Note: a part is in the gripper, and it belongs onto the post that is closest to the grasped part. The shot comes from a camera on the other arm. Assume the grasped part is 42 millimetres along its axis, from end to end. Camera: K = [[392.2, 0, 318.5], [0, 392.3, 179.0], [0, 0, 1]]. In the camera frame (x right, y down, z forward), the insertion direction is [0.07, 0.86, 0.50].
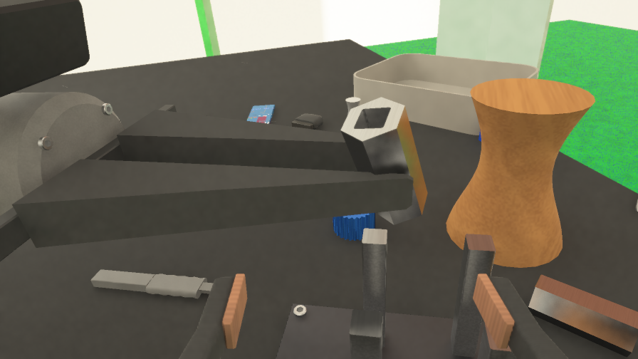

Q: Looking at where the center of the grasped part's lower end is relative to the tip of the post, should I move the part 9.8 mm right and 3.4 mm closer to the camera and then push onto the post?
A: Not yet. That move goes the wrong way. Swing the part's top 14.1° right and 16.2° farther from the camera, pivoting on its lower end. Roll it 14.8° counterclockwise, as seen from its top. Shift the part 9.8 mm left and 3.4 mm closer to the camera. Then slide it straight on.
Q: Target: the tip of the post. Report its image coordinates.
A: (374, 236)
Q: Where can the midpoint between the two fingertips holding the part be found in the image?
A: (411, 173)
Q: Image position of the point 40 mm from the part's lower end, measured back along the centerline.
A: (373, 122)
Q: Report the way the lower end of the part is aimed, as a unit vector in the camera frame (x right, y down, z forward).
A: [0.35, 0.67, 0.65]
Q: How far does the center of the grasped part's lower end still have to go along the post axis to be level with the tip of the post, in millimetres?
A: 13.9 mm
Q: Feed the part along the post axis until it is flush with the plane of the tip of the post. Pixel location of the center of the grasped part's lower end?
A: (399, 231)
